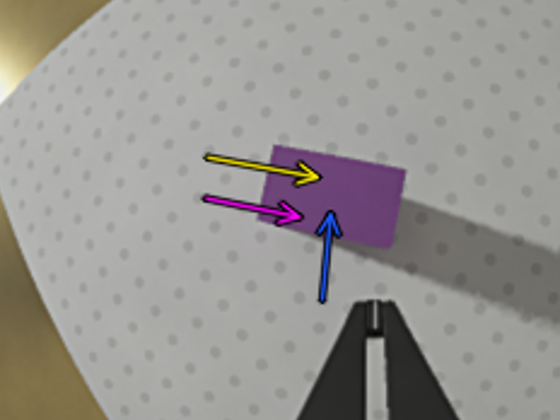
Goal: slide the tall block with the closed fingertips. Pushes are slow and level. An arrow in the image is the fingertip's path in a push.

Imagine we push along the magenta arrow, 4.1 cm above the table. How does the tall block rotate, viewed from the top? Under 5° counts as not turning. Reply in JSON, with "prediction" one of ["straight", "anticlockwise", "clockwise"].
{"prediction": "anticlockwise"}
